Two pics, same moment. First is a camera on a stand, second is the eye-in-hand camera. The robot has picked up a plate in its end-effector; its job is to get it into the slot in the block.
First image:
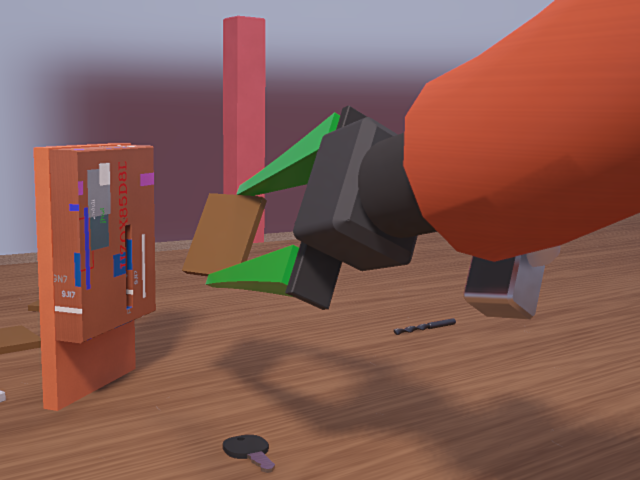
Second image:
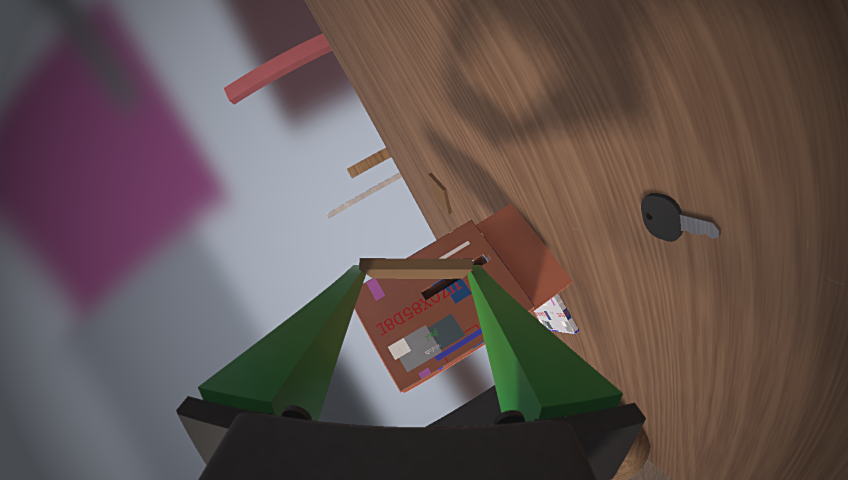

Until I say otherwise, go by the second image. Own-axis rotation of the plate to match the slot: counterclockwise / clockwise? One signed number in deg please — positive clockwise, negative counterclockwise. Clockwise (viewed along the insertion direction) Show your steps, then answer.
Across its leading end, its midline runs from x=372, y=273 to x=462, y=274
Matched to the slot, that would run from x=378, y=297 to x=455, y=251
So it's rolled about 31° clockwise
Answer: -31
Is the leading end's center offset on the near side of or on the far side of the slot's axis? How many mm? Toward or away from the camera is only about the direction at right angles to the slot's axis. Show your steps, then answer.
The second image: leading end at x=417, y=274, slot at x=454, y=277
The first image: leading end at x=198, y=233, slot at x=129, y=266
Let g be the gap along the axis, d the offset away from the second image's camera, and s the offset to the right in the second image
s ≈ -22.0 mm
In the second image it looks 2.2 mm out along the axis: 0.3 g + 0.94 d + 0.16 s = 2.2
In the first image it looks 36.6 mm out along the axis: 0.85 g + 0.53 d - 0.08 s = 36.6
Solving: g = 46.4 mm, d = -8.7 mm
Answer: near side, 8.7 mm
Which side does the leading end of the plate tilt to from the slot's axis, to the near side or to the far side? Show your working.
If it were straight, the plate would be seen about 19° from end-on
It's seen about 7° from end-on
Its tail end leans 19 - 7 = 12° to the near side, so its leading end points to the far side
Answer: far side
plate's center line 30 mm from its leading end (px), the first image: x=239, y=237
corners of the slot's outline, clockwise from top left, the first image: x=125, y=226, x=131, y=224, x=132, y=306, x=126, y=308
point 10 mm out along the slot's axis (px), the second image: x=454, y=272
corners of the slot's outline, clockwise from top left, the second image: x=421, y=292, x=482, y=254, x=487, y=261, x=425, y=300
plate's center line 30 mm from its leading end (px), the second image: x=416, y=266
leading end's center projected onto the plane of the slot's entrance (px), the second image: x=425, y=295
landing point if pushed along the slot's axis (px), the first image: x=128, y=227
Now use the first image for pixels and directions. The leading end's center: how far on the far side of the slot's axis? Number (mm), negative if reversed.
-4.9
